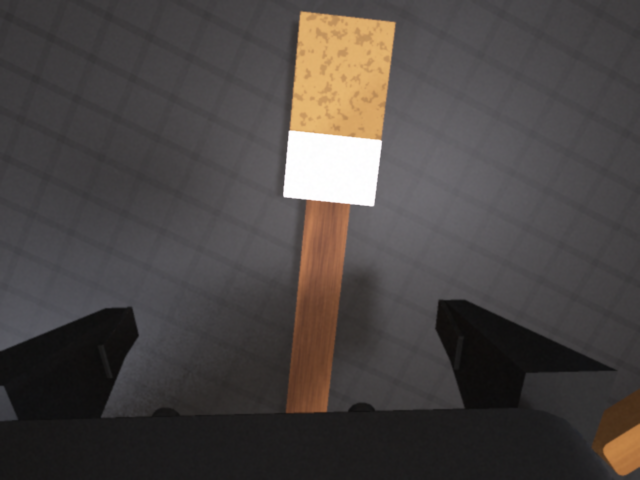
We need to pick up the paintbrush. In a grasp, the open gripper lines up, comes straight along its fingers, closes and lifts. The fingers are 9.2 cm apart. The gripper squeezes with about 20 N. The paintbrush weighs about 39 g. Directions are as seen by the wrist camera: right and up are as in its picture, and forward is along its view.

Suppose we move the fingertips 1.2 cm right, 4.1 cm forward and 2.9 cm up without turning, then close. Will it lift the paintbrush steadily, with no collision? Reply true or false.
false

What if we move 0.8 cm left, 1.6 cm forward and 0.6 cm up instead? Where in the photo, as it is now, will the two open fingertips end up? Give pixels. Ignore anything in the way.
(134, 293) and (400, 287)

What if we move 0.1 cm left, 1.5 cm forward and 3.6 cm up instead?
(155, 208) and (421, 202)

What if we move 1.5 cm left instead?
(88, 321) and (389, 313)

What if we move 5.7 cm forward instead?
(194, 295) and (399, 290)

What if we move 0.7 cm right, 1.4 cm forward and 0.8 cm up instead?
(176, 289) and (445, 283)

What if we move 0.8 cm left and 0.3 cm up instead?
(109, 311) and (409, 304)
